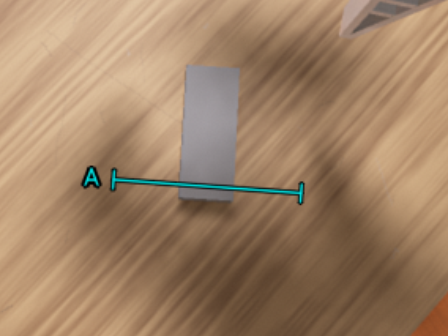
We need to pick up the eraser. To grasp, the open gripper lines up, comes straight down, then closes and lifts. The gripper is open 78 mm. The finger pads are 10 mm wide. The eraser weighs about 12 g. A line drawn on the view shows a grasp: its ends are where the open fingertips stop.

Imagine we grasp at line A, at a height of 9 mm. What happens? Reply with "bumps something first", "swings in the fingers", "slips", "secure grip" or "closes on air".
secure grip
